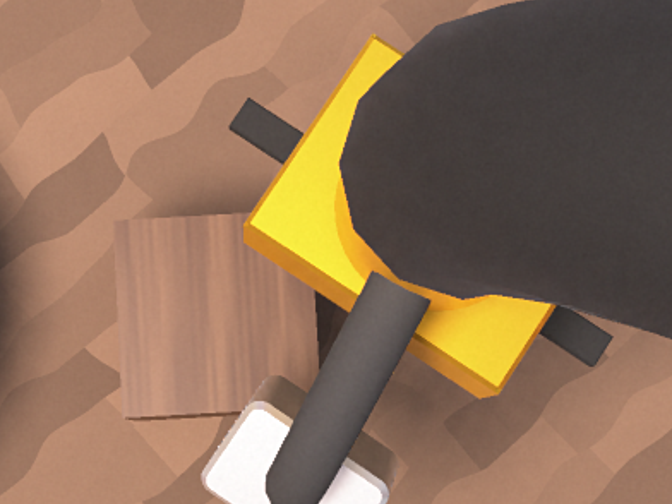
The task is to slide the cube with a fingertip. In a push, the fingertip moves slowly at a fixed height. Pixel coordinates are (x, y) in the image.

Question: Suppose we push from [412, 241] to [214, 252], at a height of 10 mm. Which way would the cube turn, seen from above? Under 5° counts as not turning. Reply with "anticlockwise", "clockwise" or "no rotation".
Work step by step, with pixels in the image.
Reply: In the image, it goes mostly left.
The center of mass is at [218, 320]. Projected to the push's height, it's at [219, 325].
The push's line passes above the center of mass.
Pushing left, above the center of mass, turns it counterclockwise.
Answer: anticlockwise
